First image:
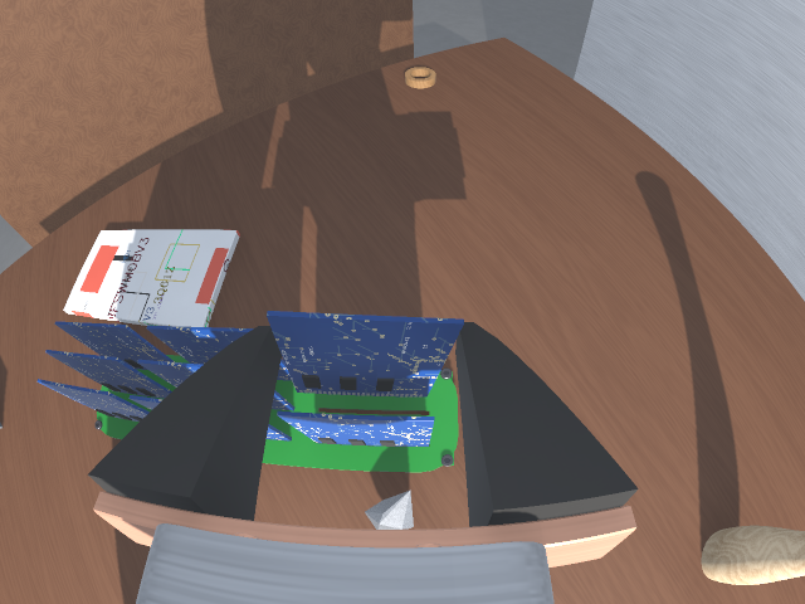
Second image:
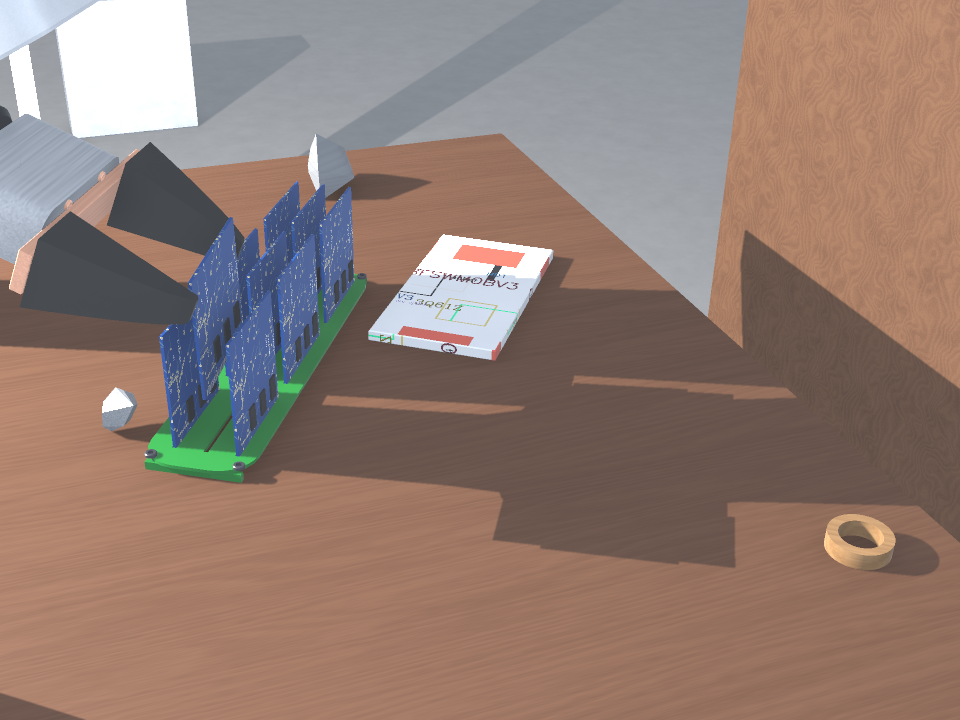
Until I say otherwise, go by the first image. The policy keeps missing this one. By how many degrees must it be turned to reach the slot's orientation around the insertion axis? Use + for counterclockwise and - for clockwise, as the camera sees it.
-2°
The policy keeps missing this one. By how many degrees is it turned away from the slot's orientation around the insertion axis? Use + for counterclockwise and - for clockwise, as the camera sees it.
2°
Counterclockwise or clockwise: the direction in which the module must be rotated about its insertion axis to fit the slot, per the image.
clockwise
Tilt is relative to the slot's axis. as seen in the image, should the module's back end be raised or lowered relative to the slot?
it should be lowered.
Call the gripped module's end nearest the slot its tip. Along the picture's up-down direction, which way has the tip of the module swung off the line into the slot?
Downward
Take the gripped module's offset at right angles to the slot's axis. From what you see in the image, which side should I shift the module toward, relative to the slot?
The right
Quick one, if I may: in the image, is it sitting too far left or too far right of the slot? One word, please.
left
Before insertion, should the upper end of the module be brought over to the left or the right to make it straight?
left
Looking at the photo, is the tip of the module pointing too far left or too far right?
It's pointing too far left.
